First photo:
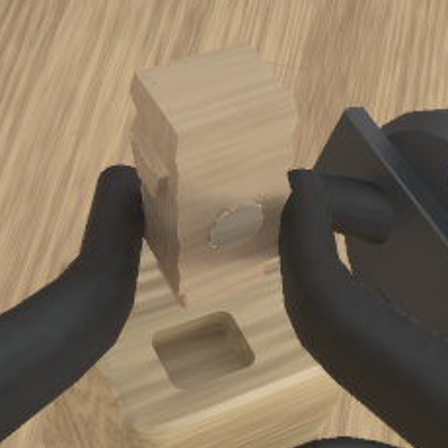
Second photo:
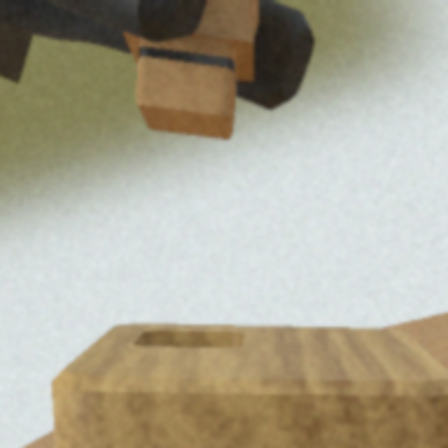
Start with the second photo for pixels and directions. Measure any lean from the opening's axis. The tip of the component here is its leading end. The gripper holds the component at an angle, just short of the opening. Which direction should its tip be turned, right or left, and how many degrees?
Right, 5.5 degrees
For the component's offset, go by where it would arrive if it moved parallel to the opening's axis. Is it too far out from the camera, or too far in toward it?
Too far out from the camera, 3 mm.
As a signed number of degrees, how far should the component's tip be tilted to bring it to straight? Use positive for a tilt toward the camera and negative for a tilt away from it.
-7.6°
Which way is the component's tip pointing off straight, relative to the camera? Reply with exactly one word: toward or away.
toward
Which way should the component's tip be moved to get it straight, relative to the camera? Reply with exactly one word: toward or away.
away
